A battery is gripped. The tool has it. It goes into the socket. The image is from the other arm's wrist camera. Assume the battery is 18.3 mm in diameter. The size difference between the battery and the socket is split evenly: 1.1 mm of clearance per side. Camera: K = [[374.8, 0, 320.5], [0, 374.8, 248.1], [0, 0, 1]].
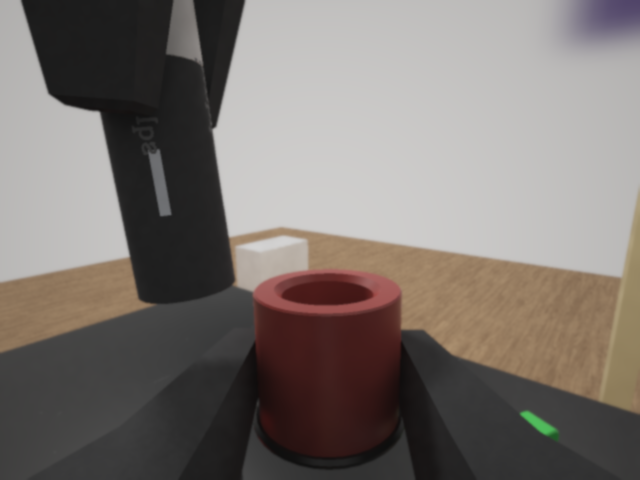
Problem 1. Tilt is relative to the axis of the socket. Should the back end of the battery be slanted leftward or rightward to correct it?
It should be slanted rightward.

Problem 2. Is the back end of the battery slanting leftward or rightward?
It slants leftward.

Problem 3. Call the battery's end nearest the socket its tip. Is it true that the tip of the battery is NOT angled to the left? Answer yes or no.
yes

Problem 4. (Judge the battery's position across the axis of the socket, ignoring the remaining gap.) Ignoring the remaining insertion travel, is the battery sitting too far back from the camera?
No.

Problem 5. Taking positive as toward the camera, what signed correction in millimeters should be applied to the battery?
-3.9 mm

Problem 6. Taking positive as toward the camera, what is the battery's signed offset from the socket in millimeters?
+3.9 mm

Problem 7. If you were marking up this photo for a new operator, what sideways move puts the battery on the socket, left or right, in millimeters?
Right, 28.6 mm
